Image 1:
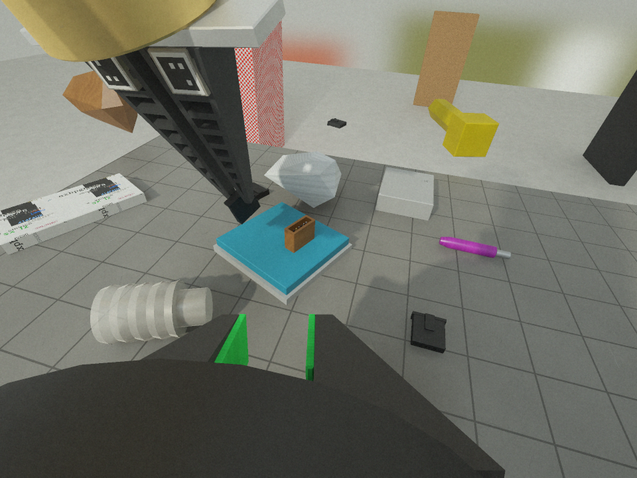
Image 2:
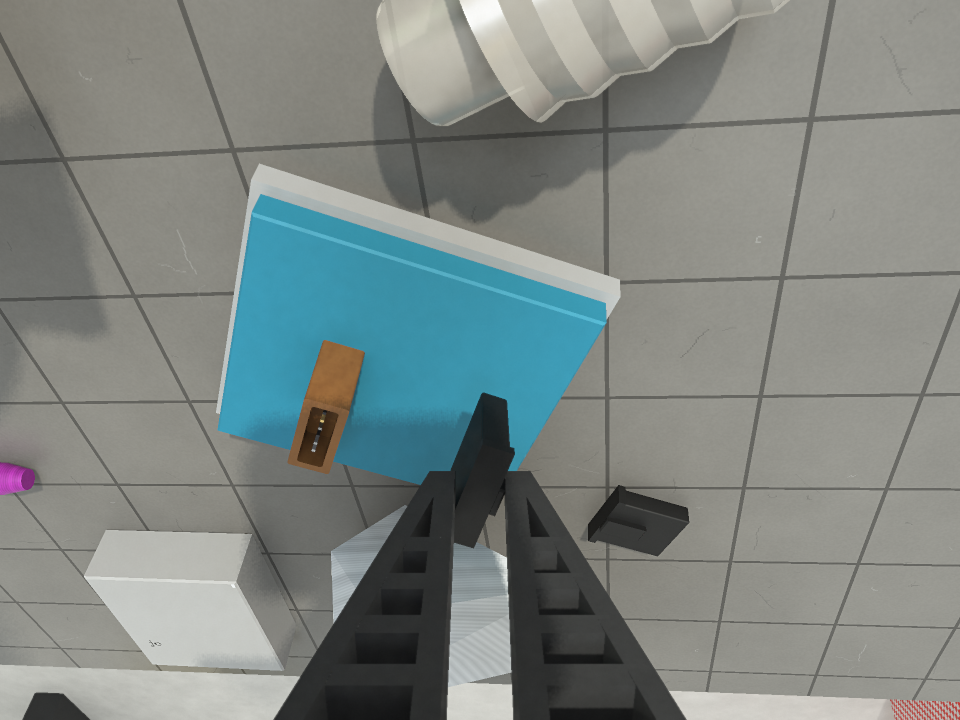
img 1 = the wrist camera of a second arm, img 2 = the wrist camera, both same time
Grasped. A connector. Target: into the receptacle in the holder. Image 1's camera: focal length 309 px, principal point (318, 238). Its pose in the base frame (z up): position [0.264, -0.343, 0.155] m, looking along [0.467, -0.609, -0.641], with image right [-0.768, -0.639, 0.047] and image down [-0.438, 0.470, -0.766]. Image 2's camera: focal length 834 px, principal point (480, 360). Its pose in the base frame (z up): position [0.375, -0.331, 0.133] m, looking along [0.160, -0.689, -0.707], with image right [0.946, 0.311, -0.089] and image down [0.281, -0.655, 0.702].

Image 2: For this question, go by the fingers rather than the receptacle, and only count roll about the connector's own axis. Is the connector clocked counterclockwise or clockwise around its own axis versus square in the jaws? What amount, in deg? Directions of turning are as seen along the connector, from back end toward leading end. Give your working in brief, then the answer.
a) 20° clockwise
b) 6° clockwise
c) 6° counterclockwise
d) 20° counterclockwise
Across its leading end, its midline runs from (465, 432) to (490, 439)
Square in the fingers, that would run from (464, 435) to (491, 435)
So it's rolled about 20° clockwise
So: a
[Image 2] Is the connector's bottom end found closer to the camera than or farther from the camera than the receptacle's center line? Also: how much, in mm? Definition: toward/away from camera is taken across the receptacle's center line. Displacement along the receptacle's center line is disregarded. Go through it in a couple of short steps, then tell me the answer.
Image 2: leading end at (478, 435), receptacle at (317, 438)
Image 1: leading end at (249, 213), receptacle at (300, 224)
Let g be the gap along the axis, d the offset away from image 2's camera, and s the offset to the right in image 2
s ≈ 30.2 mm
In image 2 it looks -8.1 mm out along the axis: 0.79 g + 0.61 d - 0.07 s = -8.1
In image 1 it looks -34.0 mm across the axis (right is positive): 0.58 d - 0.81 s = -34.0
Solving: g = 5.1 mm, d = -16.4 mm
So: closer, 16.4 mm
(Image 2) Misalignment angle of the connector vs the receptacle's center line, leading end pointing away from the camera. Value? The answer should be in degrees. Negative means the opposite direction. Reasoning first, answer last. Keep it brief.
If it were straight, the connector would be seen about 50° from end-on
It's seen about 30° from end-on
Its back end leans 50 - 30 = 20° closer to the camera, so its leading end points farther from the camera
So: 20
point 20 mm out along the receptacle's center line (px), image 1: (300, 199)
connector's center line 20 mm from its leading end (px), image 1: (238, 194)
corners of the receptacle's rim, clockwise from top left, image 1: (287, 228), (306, 216), (312, 220), (293, 232)
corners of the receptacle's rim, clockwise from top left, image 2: (311, 406), (339, 413), (321, 467), (296, 460)
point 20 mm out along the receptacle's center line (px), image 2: (292, 522)
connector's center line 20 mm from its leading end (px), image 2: (478, 497)
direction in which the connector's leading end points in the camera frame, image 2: [0.00, -0.42, 0.91]
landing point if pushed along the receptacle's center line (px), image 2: (480, 416)
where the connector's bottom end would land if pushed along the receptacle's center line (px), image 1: (249, 219)
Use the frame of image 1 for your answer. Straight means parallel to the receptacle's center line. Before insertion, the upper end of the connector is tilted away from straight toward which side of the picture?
Left
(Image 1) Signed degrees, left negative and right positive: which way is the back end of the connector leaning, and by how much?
-14°
